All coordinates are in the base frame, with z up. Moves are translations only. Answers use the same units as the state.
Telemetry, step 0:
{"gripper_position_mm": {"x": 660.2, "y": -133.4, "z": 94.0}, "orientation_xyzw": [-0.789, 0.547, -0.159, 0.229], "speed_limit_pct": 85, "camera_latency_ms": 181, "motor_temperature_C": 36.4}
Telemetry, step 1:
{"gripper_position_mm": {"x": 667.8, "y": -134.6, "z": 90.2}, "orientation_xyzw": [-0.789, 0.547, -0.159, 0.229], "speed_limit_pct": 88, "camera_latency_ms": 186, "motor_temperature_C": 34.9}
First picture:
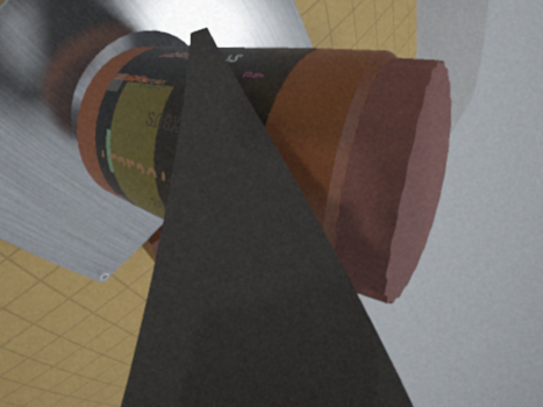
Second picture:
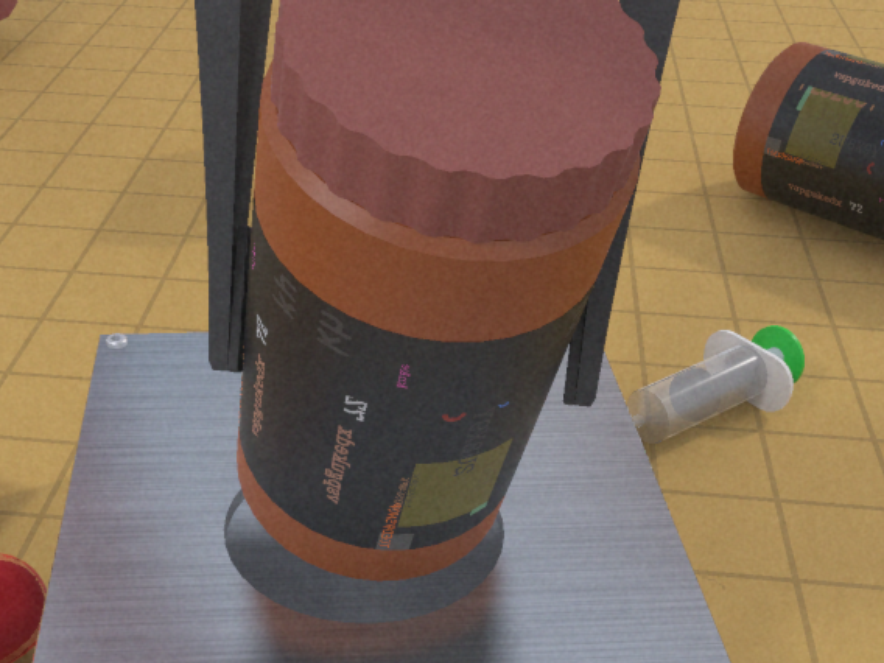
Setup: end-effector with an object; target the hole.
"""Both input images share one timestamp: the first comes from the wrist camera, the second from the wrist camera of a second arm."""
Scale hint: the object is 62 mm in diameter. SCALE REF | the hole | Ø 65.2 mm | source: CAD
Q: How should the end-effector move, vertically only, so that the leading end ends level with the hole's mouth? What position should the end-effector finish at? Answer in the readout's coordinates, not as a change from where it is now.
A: {"x": 667.8, "y": -134.6, "z": 79.3}
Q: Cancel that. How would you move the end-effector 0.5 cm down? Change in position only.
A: {"x": 0.0, "y": 0.0, "z": -5.0}
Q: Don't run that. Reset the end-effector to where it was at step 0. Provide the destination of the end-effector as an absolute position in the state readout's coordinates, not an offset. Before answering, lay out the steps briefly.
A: Now at {"x": 667.8, "y": -134.6, "z": 90.2}
Move by {"x": -7.6, "y": 1.2, "z": 3.8}
x: 667.8 - 7.6 = 660.2
y: -134.6 + 1.2 = -133.4
z: 90.2 + 3.8 = 94.0
Answer: {"x": 660.2, "y": -133.4, "z": 94.0}
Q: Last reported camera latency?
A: 186 ms
